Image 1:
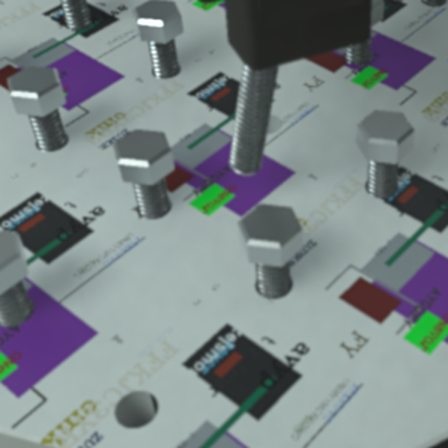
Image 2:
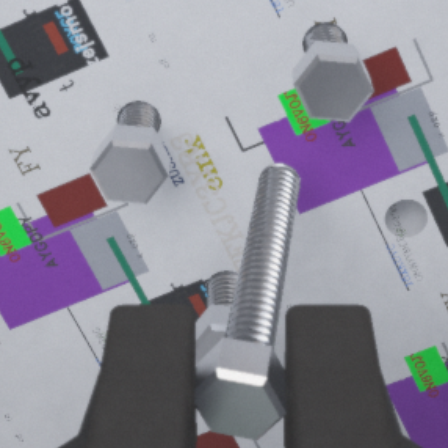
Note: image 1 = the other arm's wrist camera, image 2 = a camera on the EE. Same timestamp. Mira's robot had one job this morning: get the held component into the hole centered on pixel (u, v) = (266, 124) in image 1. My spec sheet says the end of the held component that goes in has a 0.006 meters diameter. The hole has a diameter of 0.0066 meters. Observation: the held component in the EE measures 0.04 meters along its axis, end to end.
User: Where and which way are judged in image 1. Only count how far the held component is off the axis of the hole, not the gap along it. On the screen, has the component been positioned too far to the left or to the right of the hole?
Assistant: It has been positioned too far to the left.
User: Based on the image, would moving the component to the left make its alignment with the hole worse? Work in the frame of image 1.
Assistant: Yes
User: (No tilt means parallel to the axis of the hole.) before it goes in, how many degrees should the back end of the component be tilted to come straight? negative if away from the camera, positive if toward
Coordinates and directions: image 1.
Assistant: -6°
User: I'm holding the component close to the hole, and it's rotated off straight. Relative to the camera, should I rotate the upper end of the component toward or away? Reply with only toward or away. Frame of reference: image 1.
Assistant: away
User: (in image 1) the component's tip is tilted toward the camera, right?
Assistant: no
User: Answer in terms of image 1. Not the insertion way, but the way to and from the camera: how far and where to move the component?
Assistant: 23 mm farther from the camera
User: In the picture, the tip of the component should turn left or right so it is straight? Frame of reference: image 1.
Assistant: right
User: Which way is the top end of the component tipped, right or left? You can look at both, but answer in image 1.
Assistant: It's tipped right.
